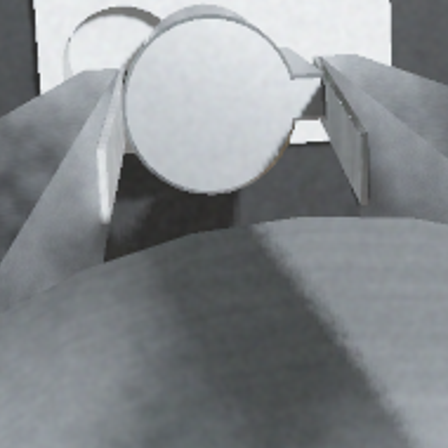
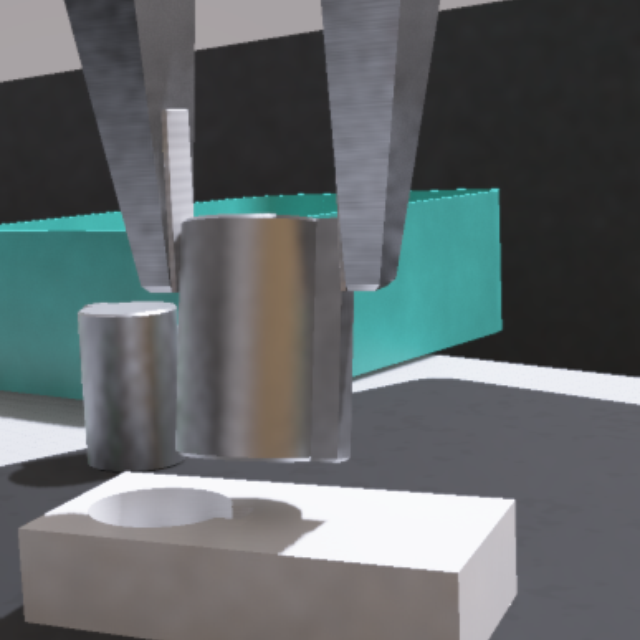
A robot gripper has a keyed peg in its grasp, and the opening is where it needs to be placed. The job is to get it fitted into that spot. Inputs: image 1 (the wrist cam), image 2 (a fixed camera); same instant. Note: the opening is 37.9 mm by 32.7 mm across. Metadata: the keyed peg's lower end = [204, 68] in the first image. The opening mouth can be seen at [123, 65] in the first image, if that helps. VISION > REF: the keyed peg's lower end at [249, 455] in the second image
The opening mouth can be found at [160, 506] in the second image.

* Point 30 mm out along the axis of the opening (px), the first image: [112, 105]
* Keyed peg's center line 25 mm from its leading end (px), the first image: [206, 82]
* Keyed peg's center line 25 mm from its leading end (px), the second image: [252, 341]
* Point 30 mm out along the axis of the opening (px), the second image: [152, 375]
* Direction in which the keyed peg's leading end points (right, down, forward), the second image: [-0.03, 1.00, -0.02]
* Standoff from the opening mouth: 12 mm
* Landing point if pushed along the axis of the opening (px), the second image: [252, 511]
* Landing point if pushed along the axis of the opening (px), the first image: [203, 54]
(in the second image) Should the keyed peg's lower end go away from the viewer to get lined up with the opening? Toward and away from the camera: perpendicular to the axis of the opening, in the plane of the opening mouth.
Yes
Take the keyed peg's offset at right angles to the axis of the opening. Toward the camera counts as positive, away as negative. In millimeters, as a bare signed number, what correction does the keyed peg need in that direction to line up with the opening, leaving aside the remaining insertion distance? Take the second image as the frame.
-8
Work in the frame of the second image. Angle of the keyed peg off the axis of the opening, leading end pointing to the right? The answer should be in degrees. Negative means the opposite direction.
-5
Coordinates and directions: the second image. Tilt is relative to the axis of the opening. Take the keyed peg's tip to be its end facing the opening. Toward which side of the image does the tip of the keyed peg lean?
Left
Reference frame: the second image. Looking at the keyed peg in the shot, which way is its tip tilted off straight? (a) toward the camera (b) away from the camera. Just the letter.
a
